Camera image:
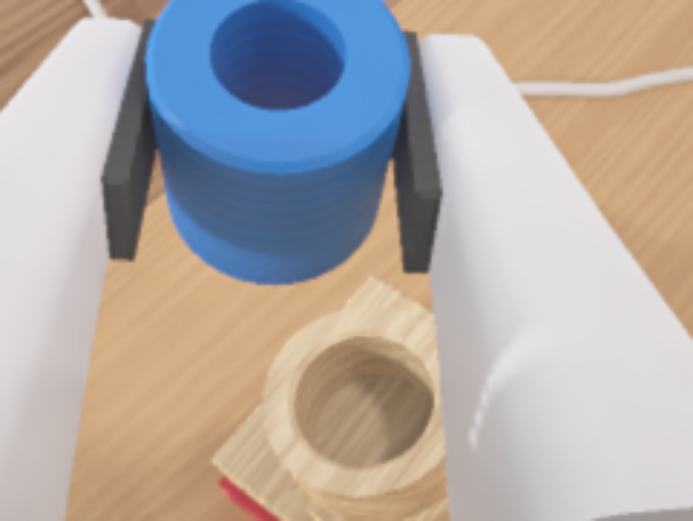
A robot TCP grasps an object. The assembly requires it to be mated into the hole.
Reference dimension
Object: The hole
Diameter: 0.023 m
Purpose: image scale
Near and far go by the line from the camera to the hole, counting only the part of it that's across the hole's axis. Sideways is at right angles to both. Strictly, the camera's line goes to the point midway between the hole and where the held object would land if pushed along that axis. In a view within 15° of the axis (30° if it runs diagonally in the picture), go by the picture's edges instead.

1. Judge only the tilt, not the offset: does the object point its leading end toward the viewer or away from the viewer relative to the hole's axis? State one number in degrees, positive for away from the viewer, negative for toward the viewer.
9
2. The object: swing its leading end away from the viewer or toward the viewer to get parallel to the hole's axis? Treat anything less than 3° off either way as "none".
toward
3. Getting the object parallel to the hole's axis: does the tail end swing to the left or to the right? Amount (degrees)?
11° left
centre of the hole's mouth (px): (362, 398)
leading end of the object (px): (273, 186)
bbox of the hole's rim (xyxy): [292, 334, 434, 465]
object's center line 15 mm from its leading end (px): (276, 110)
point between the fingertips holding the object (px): (278, 62)
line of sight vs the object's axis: 28°
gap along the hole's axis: 6.60 cm
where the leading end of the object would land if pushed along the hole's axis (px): (362, 397)
